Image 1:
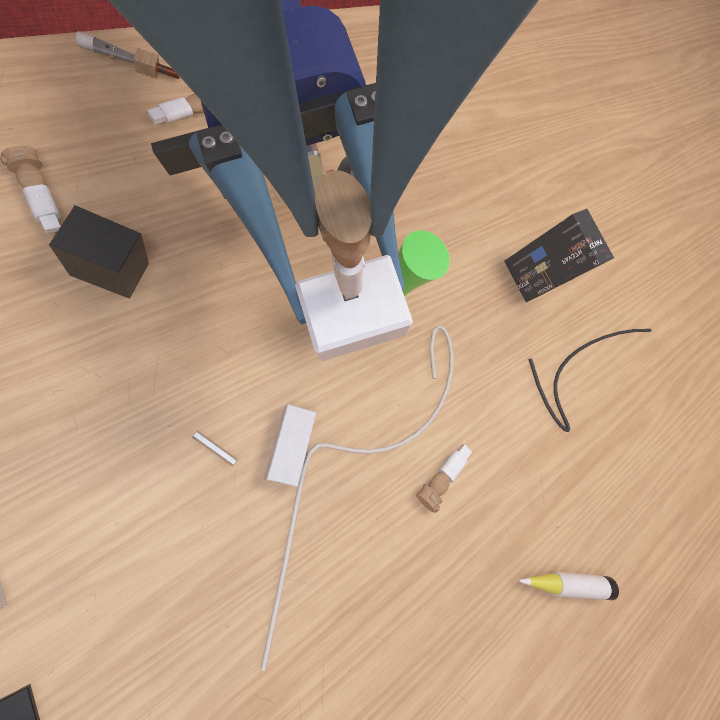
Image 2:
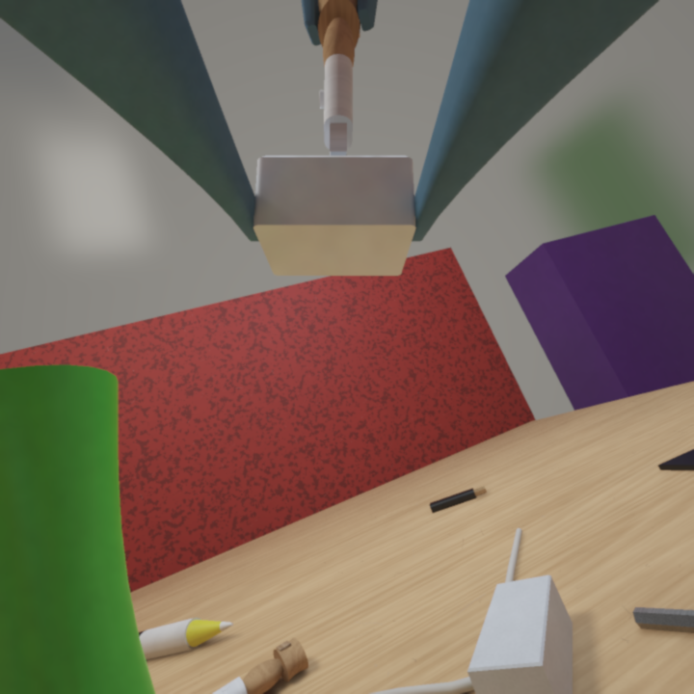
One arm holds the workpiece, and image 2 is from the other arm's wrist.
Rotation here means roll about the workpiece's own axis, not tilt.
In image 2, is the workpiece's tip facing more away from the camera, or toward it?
toward

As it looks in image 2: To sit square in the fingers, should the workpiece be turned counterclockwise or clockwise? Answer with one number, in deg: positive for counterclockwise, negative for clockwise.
18

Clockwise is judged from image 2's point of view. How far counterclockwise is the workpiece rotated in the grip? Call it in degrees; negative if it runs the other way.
-18
